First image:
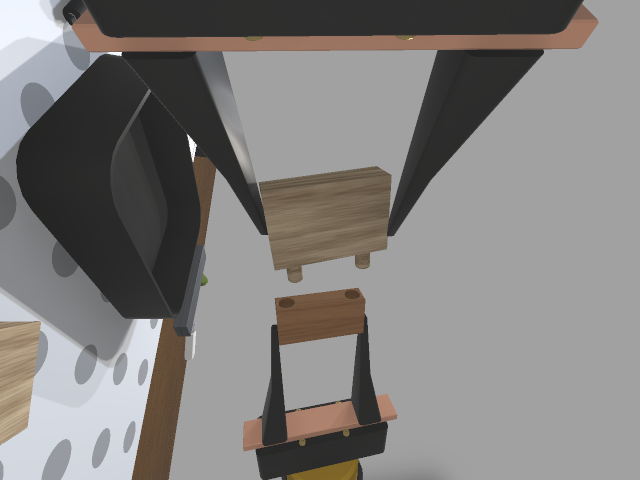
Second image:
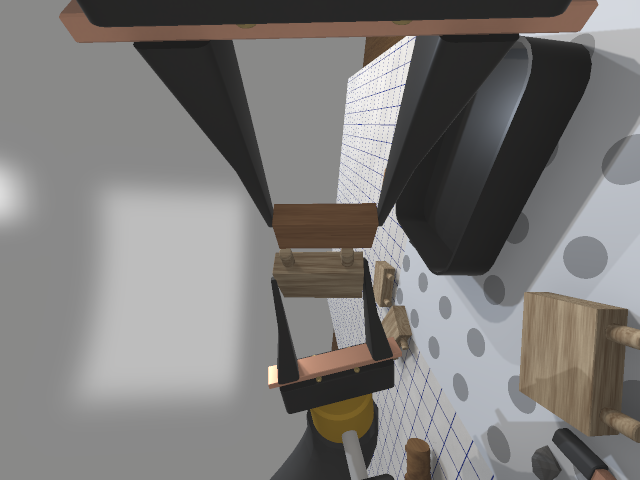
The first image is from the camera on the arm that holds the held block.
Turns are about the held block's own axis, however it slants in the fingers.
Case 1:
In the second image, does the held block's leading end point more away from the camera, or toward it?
toward

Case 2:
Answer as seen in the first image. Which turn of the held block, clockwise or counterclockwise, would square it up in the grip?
clockwise
